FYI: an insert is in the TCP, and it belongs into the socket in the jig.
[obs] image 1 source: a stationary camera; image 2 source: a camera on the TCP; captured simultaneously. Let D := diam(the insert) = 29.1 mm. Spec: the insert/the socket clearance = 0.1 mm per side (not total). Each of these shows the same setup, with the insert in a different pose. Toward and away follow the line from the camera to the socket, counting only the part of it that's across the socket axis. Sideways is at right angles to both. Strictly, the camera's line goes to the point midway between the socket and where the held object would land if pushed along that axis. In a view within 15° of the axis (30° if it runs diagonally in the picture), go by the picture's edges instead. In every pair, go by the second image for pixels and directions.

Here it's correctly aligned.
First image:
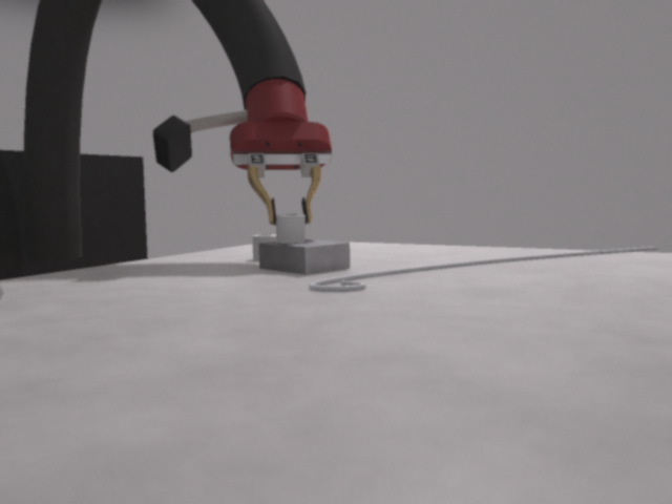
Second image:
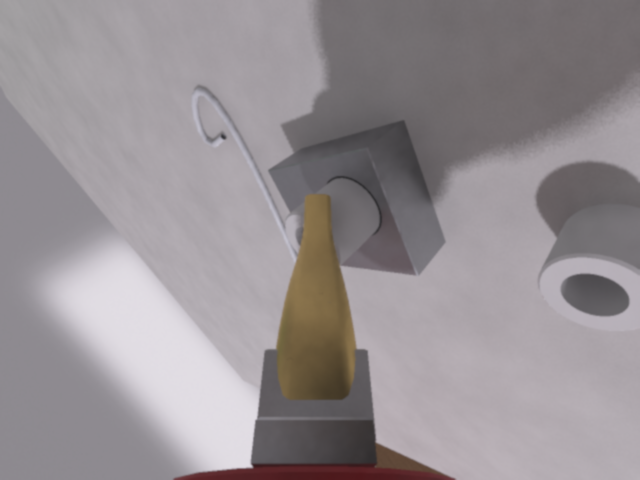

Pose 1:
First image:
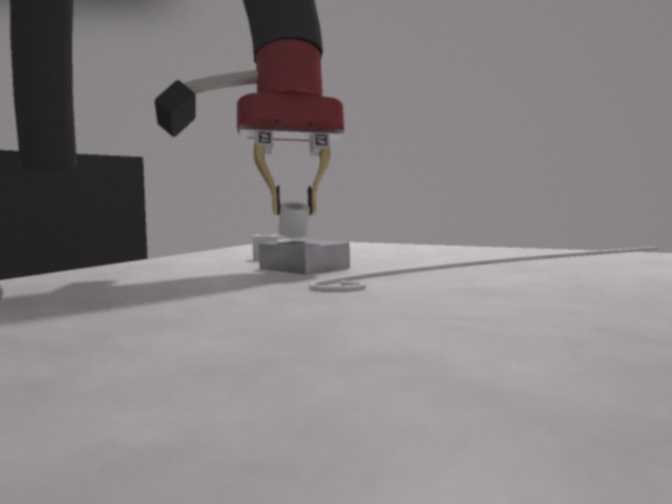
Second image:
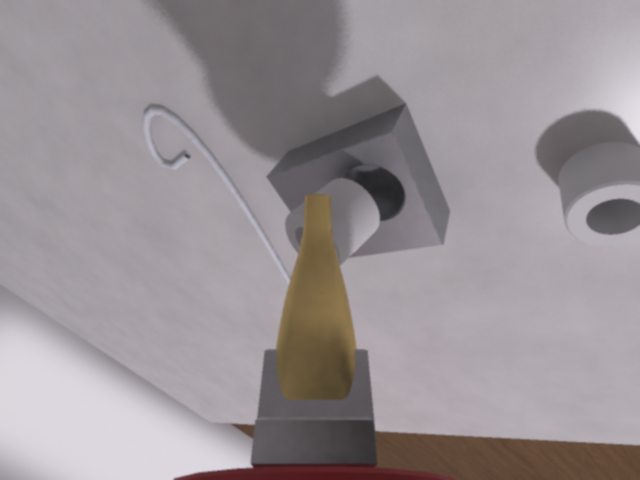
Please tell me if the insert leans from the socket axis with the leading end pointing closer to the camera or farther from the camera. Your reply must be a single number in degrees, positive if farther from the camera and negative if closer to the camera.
-7
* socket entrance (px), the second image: (370, 194)
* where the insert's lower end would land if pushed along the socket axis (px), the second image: (358, 194)
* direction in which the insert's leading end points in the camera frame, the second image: [0.64, -0.57, 0.51]

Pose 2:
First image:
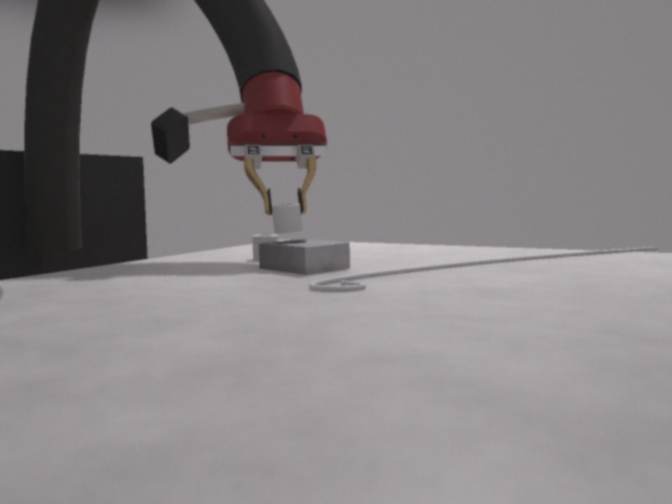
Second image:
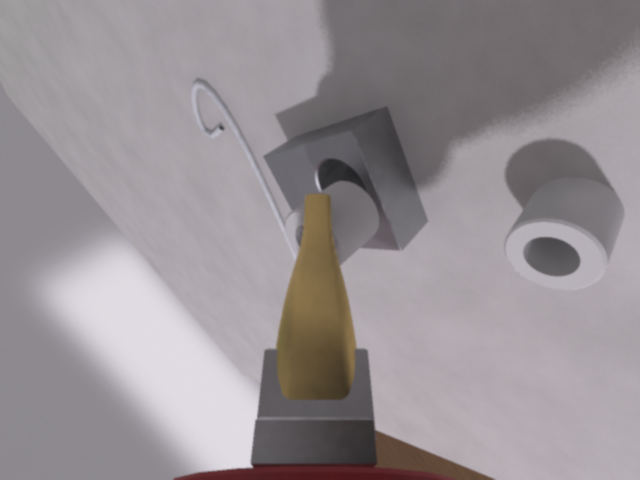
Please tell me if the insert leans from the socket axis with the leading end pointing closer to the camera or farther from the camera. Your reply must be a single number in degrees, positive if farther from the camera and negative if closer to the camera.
5
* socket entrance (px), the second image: (340, 188)
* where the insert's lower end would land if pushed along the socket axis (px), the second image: (363, 200)
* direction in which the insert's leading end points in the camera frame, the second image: [0.63, -0.50, 0.59]

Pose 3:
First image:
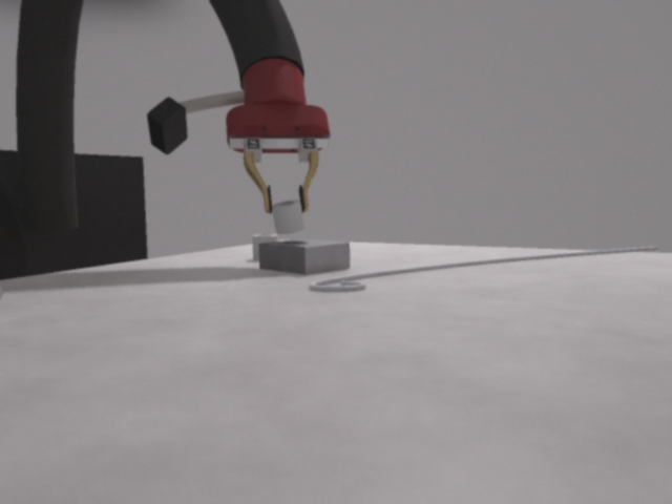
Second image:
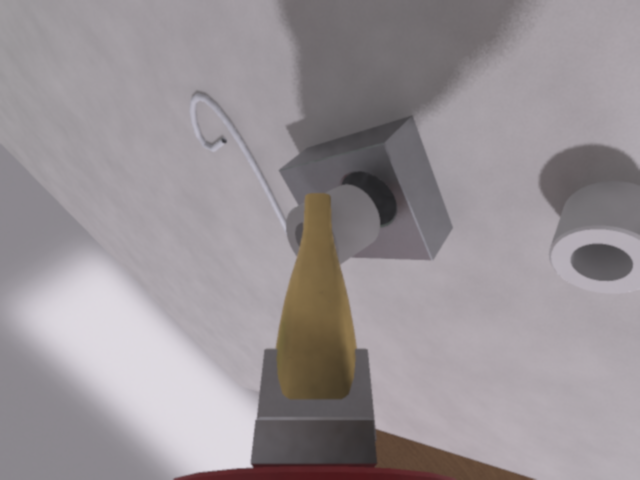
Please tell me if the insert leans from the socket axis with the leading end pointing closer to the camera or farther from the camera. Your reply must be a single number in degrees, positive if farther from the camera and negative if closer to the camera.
6
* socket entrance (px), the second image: (366, 200)
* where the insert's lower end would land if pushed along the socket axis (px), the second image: (366, 200)
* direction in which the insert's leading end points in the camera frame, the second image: [0.68, -0.40, 0.61]
